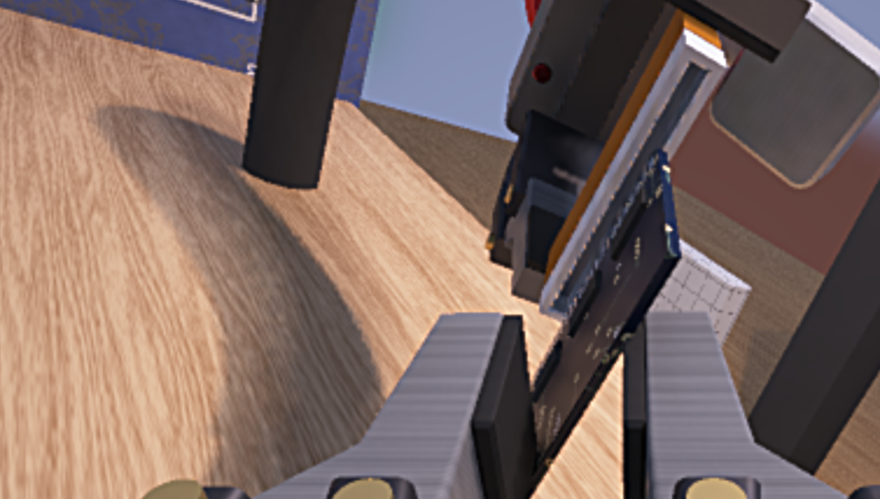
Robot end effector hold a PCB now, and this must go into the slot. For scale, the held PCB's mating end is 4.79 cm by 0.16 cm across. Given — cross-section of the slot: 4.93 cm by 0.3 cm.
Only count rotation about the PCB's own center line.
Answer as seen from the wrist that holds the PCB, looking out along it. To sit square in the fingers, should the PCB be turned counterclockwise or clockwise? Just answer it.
counterclockwise
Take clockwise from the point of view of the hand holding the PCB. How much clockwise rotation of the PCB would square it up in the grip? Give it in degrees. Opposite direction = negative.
-29
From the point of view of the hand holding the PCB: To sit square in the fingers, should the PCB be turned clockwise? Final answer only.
no
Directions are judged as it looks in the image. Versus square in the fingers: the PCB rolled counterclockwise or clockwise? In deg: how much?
clockwise, 29 deg
